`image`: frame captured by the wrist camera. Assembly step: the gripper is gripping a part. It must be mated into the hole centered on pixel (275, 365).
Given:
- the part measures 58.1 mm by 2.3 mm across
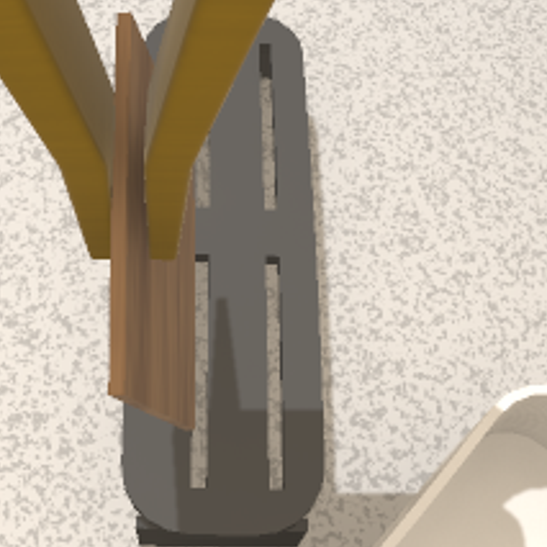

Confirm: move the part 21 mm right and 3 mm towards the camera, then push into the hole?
No. Tilt the part's upper end 7° right and 16° away from the camera, pivoting on its leading end. Then make that move, and guide it straight in.
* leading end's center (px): (189, 290)
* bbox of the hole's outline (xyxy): [265, 255, 284, 489]
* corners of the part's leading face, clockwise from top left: (184, 162), (194, 161), (195, 428), (183, 428)
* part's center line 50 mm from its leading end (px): (137, 214)
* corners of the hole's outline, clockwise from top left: (265, 255), (279, 256), (284, 489), (269, 489)
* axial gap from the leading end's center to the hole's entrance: 25 mm
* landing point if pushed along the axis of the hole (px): (188, 340)
